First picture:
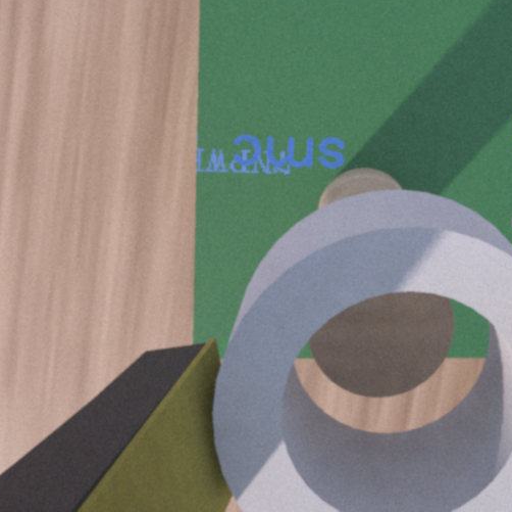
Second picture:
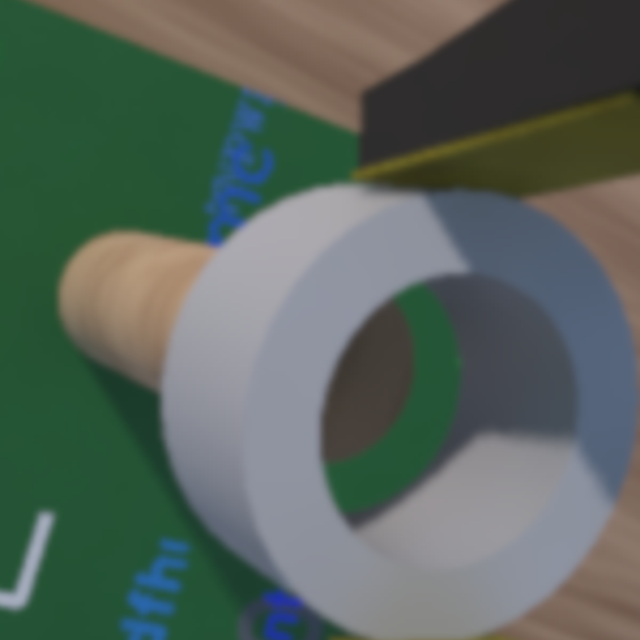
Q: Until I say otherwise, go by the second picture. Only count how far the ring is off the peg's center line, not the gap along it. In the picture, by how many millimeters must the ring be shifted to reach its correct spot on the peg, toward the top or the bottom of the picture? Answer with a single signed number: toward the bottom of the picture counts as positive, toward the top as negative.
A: -1 mm
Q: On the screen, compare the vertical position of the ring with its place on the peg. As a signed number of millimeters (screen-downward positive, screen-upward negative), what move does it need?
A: -1 mm
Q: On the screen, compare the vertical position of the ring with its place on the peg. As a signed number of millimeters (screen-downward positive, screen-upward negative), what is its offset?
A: +1 mm
